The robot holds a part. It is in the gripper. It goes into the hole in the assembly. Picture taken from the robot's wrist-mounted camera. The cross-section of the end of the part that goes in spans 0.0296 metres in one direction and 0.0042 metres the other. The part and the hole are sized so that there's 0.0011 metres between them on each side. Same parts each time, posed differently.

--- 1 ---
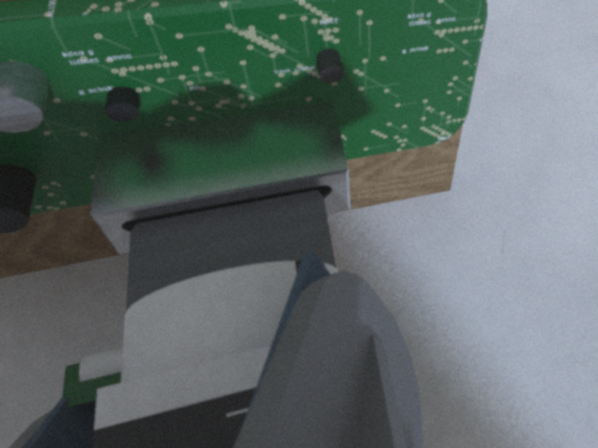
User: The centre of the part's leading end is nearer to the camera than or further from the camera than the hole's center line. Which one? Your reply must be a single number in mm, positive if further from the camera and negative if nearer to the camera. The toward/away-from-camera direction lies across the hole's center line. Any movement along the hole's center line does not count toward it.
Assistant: -0.6
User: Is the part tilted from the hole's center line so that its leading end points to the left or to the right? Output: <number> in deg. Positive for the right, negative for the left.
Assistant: 0
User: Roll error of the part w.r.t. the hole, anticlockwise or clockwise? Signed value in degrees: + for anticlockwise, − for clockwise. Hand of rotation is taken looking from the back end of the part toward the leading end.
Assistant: 0
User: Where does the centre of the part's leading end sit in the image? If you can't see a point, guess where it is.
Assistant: [232, 212]
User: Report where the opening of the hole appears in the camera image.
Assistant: [233, 213]
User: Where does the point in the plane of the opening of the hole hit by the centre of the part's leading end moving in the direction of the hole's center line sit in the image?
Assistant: [232, 211]

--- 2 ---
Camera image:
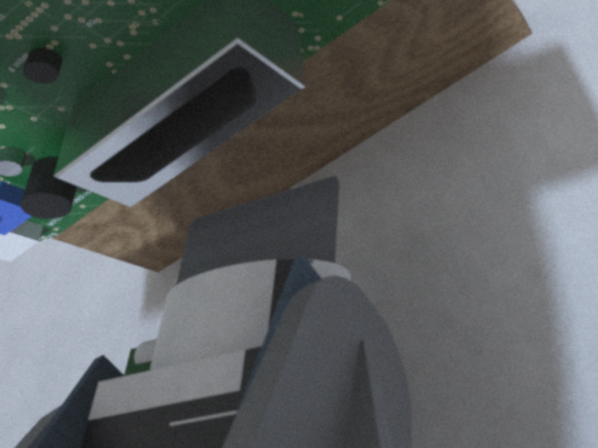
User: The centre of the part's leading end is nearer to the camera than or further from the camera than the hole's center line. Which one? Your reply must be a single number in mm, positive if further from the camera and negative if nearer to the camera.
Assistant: 10.9
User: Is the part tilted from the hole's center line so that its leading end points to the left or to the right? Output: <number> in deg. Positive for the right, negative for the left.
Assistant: 8
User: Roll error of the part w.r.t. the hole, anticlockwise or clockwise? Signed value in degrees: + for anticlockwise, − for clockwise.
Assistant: -8
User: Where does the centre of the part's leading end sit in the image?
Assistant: [269, 202]
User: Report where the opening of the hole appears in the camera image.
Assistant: [178, 133]
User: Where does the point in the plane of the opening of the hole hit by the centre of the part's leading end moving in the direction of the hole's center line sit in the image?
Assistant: [268, 177]

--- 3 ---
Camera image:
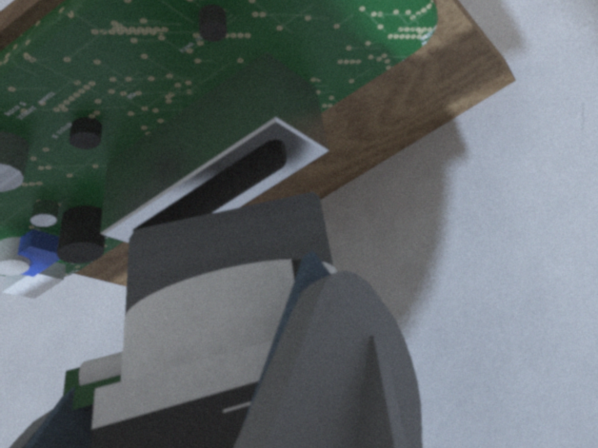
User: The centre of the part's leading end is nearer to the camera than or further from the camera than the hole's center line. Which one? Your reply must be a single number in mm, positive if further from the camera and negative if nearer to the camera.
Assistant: 0.2
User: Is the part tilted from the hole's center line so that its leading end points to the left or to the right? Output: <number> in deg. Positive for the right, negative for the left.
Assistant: -1
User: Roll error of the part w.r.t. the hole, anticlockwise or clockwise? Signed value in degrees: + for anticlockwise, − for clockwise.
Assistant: -34
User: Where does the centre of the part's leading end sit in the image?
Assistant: [230, 216]
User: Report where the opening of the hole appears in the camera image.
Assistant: [215, 193]
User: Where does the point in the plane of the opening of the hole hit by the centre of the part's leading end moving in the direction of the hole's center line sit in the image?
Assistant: [228, 192]

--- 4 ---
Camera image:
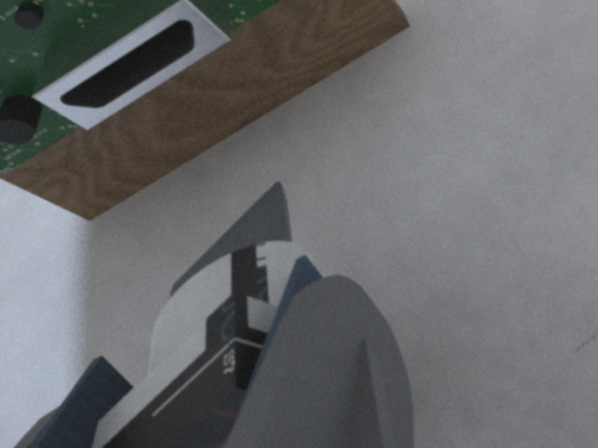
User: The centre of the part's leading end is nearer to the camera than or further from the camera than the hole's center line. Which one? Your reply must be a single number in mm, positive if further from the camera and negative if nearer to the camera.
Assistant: 3.2
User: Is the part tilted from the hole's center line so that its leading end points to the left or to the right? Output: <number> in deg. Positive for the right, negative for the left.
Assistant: 2
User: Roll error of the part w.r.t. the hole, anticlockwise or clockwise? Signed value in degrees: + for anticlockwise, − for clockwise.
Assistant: 13
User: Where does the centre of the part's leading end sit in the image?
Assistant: [233, 238]
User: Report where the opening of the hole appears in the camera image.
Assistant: [133, 68]
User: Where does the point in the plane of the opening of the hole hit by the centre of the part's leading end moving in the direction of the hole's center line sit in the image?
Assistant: [227, 85]

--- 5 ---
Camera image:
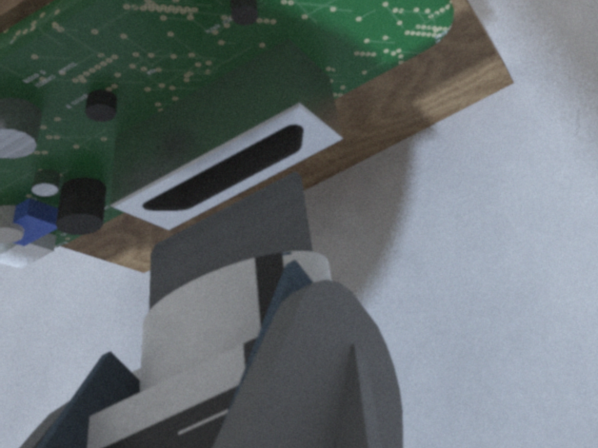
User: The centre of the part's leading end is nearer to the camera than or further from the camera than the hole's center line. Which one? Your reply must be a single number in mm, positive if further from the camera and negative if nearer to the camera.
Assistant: 0.0
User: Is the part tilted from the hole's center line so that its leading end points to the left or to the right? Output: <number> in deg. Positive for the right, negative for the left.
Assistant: 0
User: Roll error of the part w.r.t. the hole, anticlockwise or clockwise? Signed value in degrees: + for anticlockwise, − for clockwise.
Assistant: 0
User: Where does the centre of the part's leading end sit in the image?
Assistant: [231, 213]
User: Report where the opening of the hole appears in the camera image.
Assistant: [229, 173]
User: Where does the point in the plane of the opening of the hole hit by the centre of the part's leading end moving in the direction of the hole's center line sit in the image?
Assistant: [229, 173]

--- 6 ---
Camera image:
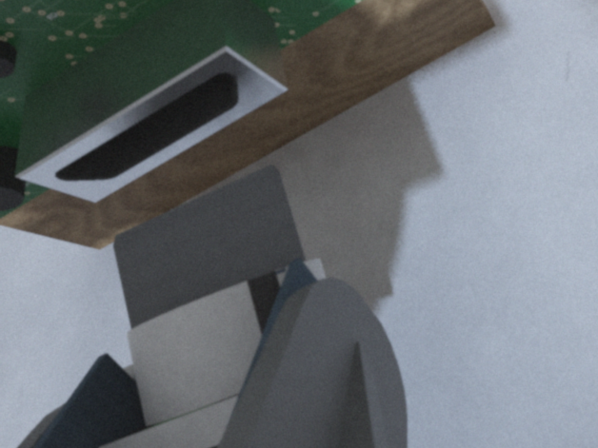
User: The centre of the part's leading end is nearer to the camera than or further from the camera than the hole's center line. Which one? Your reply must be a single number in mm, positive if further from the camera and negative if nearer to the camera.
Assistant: 5.8
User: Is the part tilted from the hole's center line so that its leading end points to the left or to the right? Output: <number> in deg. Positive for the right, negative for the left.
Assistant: -10
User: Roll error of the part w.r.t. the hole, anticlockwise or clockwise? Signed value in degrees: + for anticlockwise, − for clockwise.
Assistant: -2
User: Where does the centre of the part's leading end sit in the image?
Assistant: [199, 201]
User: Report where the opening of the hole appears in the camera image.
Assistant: [154, 134]
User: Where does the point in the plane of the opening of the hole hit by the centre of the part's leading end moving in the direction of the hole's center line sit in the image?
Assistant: [196, 153]

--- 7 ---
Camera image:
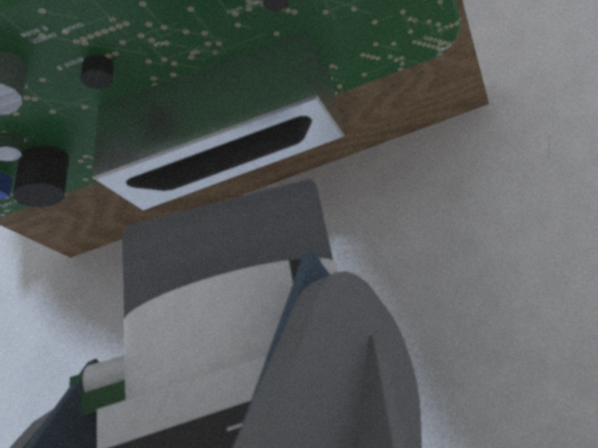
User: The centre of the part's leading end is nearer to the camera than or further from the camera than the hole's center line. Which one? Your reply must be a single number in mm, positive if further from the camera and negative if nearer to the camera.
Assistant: 0.3
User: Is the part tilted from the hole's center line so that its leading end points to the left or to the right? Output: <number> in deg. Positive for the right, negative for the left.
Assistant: -3
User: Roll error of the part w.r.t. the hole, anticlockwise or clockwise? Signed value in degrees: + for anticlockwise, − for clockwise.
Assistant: -13
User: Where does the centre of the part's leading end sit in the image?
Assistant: [224, 206]
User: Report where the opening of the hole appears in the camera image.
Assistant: [225, 157]
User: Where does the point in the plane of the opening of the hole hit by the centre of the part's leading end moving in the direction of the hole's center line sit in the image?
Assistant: [221, 158]

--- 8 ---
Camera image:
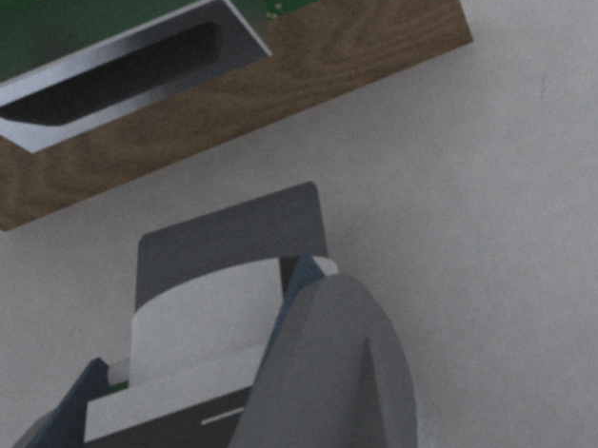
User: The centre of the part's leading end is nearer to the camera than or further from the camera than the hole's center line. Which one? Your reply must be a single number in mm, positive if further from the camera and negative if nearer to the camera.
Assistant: 22.5
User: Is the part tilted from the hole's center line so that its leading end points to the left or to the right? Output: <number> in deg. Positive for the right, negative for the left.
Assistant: 0
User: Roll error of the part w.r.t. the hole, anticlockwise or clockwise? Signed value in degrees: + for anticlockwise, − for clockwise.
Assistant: -7
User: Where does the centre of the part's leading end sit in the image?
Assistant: [233, 212]
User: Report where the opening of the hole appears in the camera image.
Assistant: [120, 80]
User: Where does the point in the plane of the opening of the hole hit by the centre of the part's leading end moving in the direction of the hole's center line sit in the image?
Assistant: [230, 171]
